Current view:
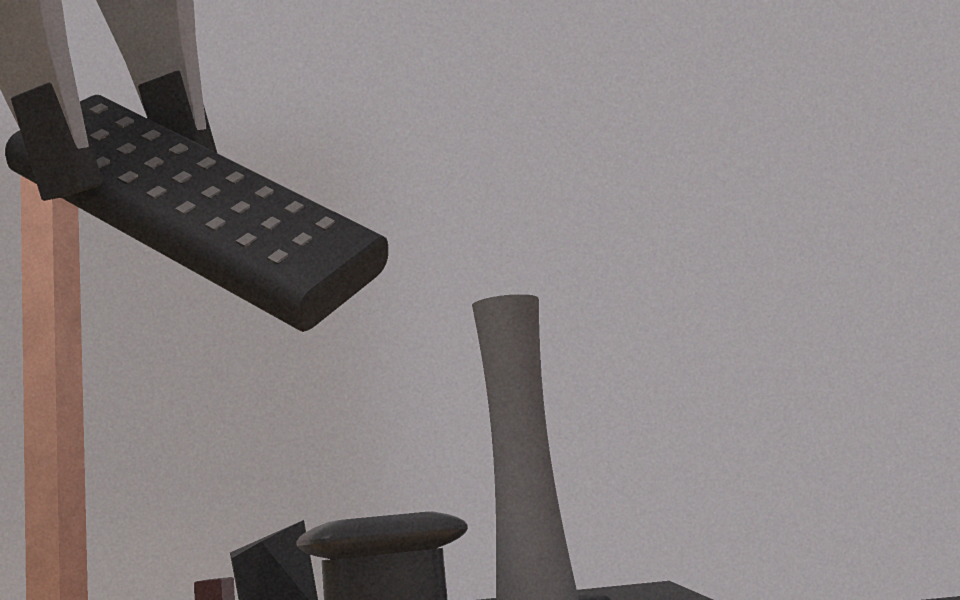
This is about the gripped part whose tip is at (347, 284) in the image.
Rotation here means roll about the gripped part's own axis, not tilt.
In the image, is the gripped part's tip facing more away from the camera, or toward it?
Toward

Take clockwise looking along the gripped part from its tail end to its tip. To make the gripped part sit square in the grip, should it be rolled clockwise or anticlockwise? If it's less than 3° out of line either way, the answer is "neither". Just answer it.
Anticlockwise

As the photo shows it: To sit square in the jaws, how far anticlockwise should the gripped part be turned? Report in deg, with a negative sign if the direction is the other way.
-18

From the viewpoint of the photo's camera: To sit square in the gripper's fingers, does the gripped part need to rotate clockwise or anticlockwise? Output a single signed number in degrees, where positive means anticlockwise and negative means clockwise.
-18
